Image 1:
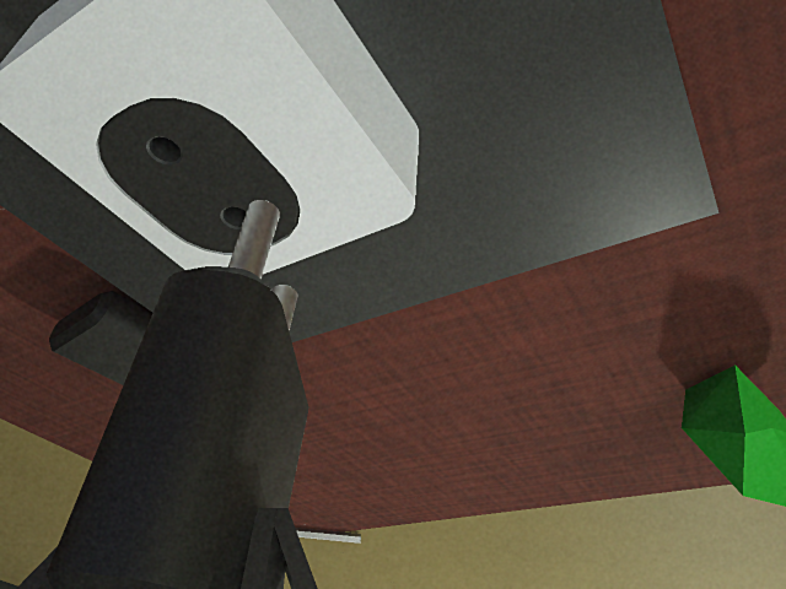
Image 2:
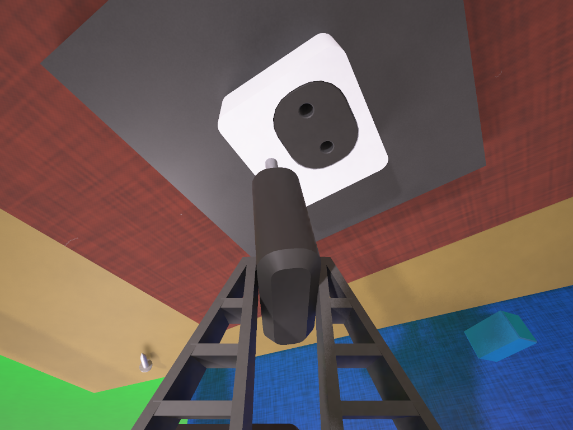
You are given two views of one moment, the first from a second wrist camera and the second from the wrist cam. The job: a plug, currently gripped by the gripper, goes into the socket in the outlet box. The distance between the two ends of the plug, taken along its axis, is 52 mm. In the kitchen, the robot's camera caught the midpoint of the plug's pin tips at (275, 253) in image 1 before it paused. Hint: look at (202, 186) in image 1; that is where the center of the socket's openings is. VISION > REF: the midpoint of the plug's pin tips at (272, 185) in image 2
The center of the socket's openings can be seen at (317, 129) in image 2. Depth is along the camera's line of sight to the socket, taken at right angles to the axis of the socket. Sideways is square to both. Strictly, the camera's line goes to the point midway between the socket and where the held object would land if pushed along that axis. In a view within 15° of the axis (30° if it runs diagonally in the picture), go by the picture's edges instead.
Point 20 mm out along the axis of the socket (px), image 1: (172, 267)
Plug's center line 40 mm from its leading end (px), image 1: (198, 522)
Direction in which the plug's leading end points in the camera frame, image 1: [0.11, -0.80, 0.59]
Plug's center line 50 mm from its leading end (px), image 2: (289, 303)
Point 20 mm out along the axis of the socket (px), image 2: (325, 155)
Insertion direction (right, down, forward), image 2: [-0.08, -0.67, 0.74]
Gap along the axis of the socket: 24 mm
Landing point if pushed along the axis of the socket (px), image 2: (269, 152)
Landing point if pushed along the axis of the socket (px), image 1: (300, 150)
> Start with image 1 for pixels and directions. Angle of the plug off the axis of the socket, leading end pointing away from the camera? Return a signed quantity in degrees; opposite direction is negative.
-2
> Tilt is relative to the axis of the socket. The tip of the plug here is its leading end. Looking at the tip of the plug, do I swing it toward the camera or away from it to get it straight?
Away
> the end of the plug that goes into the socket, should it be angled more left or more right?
left
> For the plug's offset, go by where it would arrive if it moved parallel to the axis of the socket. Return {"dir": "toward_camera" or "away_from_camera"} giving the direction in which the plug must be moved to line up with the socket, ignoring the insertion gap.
{"dir": "away_from_camera"}
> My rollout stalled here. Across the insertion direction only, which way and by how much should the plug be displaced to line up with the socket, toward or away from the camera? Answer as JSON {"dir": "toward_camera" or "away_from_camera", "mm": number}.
{"dir": "away_from_camera", "mm": 16}
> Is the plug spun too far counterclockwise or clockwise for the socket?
Clockwise
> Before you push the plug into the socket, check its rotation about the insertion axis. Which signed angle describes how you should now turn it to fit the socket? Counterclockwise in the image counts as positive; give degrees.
+30°
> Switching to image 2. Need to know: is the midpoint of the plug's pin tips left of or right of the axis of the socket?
Left
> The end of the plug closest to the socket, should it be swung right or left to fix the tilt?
It should be swung right.
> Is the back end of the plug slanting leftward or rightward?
It slants rightward.
